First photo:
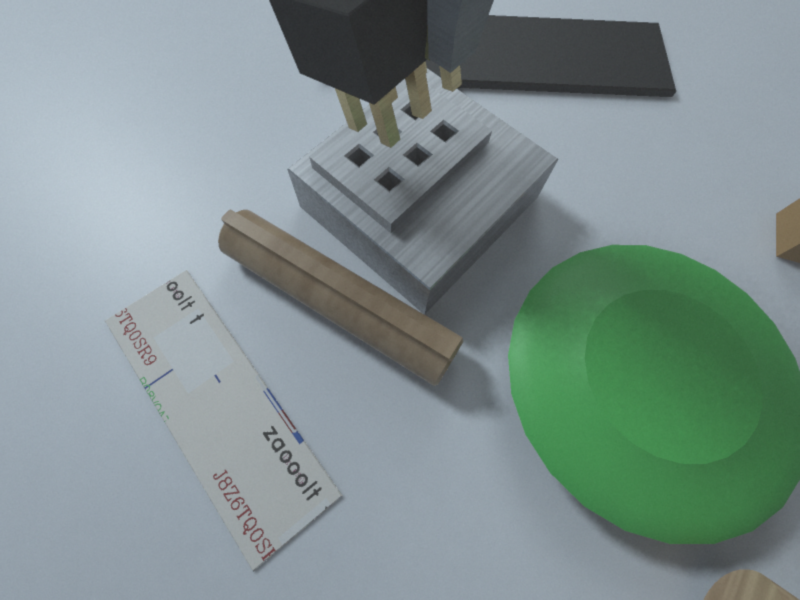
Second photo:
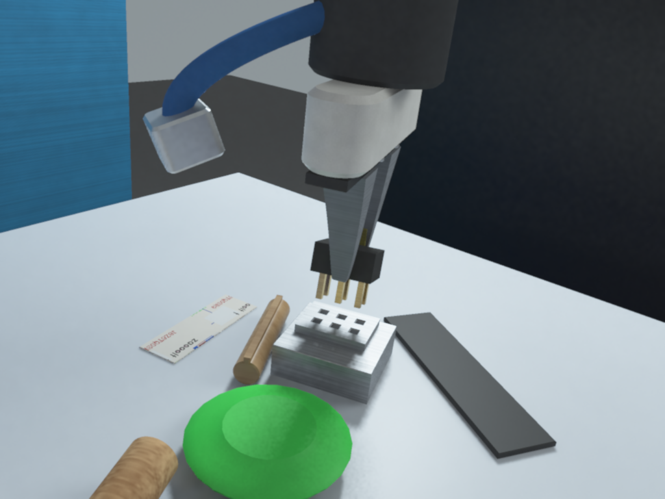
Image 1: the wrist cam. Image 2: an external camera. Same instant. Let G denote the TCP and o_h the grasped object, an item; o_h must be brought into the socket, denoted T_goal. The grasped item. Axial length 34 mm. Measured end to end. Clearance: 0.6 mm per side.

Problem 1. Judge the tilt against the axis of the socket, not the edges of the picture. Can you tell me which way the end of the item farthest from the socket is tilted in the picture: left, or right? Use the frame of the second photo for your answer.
Right
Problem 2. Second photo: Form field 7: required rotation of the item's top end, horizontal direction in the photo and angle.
Left, 3°
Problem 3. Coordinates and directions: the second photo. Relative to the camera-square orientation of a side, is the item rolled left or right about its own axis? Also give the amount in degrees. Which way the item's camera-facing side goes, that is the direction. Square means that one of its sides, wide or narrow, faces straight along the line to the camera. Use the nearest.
left, 14 degrees
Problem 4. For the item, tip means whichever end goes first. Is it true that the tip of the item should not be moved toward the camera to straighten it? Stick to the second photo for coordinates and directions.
Yes
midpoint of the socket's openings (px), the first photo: (402, 143)
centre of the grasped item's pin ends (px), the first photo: (405, 106)
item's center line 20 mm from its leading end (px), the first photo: (387, 27)
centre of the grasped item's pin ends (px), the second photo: (340, 301)
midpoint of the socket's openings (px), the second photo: (338, 321)
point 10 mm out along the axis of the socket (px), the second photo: (340, 307)
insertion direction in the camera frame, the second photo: [-0.11, 0.91, 0.41]
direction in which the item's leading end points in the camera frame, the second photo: [-0.17, 0.98, 0.14]
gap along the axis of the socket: 0.0144 m
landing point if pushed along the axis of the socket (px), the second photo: (338, 321)
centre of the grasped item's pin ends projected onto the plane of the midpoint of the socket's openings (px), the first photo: (403, 144)
